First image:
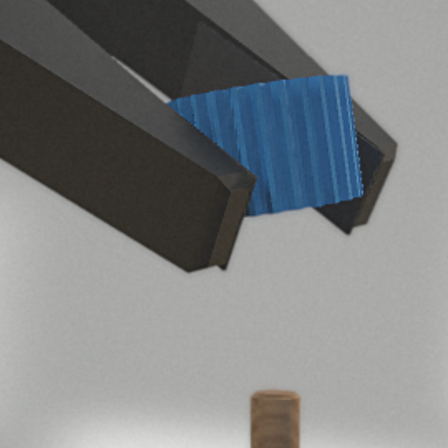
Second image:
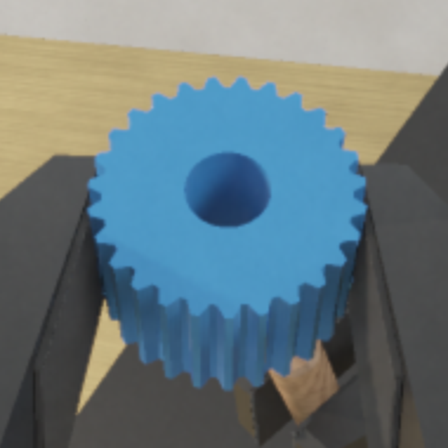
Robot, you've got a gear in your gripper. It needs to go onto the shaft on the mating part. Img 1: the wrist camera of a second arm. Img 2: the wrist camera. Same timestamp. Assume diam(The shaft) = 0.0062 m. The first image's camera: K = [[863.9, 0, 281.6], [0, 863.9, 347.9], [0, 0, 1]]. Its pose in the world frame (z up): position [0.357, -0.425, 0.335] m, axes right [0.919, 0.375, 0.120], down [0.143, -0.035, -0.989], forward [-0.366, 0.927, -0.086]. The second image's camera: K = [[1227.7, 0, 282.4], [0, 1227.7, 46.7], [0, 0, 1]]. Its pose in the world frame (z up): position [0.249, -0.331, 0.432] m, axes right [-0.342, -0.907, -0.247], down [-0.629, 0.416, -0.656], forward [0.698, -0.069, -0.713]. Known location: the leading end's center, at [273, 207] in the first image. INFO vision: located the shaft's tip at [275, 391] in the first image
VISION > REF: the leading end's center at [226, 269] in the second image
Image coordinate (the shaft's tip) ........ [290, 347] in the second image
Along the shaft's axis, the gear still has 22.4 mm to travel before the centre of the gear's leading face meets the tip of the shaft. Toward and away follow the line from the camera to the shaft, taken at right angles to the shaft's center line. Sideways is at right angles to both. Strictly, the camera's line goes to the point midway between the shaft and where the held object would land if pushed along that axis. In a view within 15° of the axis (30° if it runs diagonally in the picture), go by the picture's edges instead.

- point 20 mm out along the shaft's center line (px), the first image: [277, 225]
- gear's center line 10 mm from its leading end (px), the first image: [261, 123]
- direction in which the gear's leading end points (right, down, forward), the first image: [0.15, 0.96, 0.23]
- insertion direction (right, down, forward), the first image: [-0.01, 1.00, 0.07]
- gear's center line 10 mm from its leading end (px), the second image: [227, 213]
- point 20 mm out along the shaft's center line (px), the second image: [250, 257]
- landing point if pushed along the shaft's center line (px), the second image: [275, 368]
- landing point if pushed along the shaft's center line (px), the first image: [271, 389]

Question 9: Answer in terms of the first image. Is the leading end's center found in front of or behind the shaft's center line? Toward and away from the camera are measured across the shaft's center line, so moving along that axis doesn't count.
behind

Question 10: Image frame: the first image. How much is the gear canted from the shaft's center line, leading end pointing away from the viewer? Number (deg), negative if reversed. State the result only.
9

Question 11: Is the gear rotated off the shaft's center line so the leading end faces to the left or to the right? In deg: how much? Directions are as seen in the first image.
9° right

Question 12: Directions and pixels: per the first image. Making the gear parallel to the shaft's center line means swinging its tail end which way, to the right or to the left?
right

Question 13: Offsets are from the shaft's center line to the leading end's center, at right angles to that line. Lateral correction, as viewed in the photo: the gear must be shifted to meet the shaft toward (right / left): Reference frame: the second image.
Right
